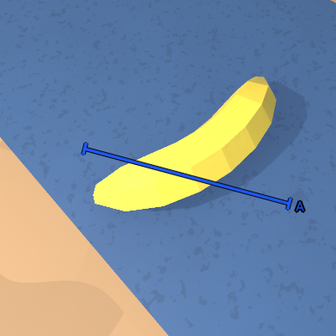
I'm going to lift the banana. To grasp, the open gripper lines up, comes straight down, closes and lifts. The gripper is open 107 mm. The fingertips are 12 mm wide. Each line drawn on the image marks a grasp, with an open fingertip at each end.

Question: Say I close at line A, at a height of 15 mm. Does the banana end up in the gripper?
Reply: No.
